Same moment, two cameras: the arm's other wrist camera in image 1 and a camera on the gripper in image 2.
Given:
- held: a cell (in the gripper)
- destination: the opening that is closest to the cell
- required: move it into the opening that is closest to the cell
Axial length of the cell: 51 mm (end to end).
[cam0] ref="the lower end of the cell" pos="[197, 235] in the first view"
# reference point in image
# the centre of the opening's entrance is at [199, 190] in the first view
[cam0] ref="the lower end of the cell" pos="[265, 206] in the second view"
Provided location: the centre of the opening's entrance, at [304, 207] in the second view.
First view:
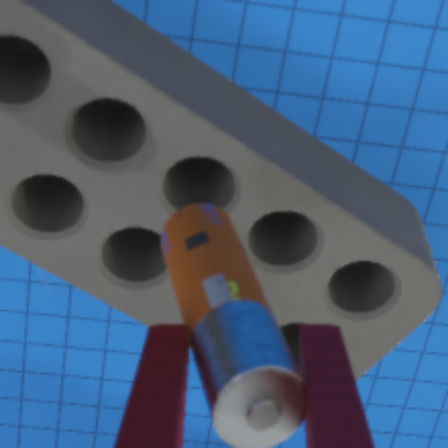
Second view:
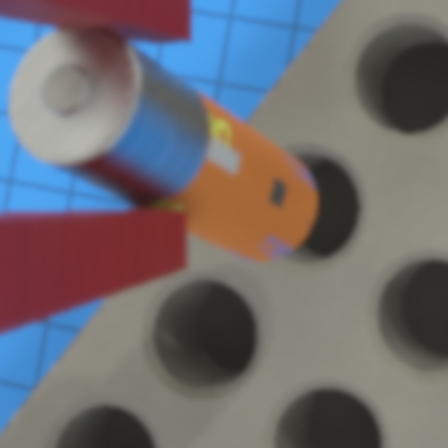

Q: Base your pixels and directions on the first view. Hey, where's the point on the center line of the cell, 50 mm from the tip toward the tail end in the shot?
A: [261, 411]
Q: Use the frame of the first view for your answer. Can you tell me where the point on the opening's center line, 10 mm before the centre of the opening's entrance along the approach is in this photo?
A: [198, 219]
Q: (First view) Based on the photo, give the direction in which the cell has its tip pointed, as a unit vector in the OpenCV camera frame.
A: [-0.23, -0.32, 0.92]
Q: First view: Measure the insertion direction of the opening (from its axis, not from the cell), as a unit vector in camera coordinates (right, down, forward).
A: [-0.03, -0.47, 0.88]
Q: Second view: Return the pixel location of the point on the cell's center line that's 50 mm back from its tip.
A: [70, 92]
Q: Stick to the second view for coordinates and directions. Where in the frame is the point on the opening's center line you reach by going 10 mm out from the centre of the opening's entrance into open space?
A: [287, 207]
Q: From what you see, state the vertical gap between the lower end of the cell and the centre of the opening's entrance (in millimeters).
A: 16.6 mm
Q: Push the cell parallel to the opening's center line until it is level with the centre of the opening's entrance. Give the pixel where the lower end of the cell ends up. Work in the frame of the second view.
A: [294, 207]
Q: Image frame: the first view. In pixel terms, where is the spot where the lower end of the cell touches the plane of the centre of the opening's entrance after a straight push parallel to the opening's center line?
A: [198, 185]
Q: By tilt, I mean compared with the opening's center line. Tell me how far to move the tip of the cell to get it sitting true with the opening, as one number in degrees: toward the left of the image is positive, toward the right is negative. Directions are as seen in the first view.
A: -11°
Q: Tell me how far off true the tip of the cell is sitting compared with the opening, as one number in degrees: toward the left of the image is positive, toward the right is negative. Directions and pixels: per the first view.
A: 11°
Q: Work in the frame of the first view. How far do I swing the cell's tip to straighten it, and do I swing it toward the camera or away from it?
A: 9°, toward the camera
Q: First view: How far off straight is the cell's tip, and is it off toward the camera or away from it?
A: 9°, away from the camera
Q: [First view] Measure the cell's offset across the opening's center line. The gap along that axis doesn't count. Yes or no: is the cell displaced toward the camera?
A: Yes
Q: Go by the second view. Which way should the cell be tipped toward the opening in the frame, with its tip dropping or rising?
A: rising
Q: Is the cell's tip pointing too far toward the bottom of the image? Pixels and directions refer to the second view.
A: Yes
